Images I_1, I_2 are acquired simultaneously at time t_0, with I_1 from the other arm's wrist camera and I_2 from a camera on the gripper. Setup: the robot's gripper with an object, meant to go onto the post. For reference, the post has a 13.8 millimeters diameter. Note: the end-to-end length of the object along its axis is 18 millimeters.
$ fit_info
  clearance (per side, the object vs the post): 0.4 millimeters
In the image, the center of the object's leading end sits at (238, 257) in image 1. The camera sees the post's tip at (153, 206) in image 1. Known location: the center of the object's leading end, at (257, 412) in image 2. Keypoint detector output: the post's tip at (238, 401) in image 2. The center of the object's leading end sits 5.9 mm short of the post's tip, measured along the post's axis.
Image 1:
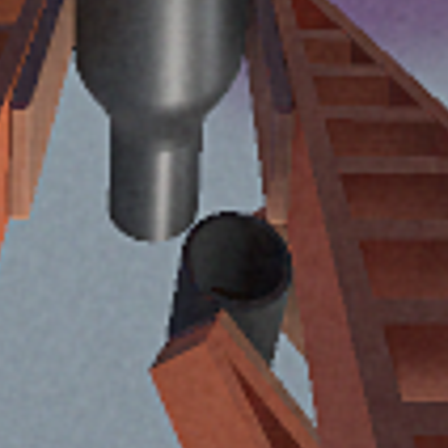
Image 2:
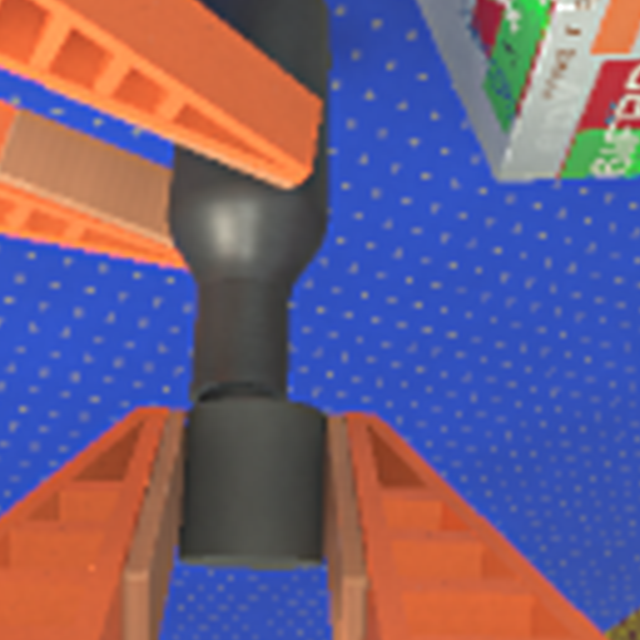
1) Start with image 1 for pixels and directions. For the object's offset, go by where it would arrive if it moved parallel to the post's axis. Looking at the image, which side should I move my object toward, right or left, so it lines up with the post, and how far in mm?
Left, 13.2 mm
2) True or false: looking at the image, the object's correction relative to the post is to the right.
False
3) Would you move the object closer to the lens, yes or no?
No
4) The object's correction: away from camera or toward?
Away from the camera.
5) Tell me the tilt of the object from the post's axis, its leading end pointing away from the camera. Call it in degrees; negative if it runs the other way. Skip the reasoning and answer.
-2
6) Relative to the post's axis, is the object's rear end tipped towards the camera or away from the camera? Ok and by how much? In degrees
Away, 2°
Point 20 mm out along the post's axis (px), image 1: (150, 310)
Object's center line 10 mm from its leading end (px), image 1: (228, 306)
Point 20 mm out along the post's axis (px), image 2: (230, 552)
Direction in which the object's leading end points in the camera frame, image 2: [0.02, -0.90, 0.43]
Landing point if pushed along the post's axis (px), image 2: (259, 367)
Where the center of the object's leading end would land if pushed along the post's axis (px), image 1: (240, 225)
